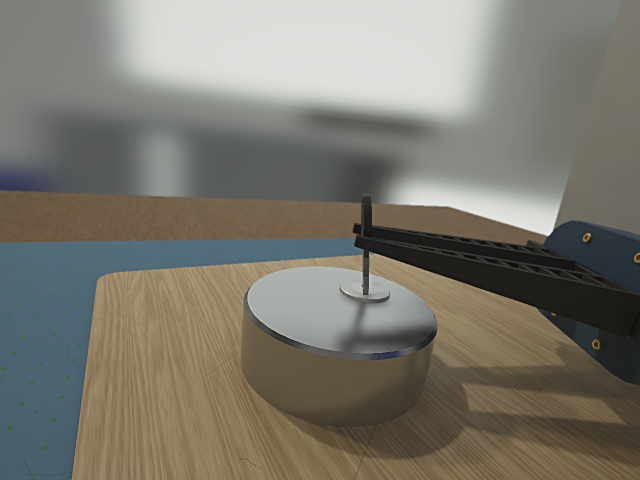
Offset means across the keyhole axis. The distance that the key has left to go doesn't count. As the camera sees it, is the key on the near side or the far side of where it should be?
the near side

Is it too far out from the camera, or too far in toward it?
Too far in toward the camera, 8 mm.

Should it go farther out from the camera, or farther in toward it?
Farther out from the camera, 8 mm.

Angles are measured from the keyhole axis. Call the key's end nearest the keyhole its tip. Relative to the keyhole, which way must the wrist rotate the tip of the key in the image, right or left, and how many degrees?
Left, 7.9 degrees

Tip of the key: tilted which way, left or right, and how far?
7.9° to the right
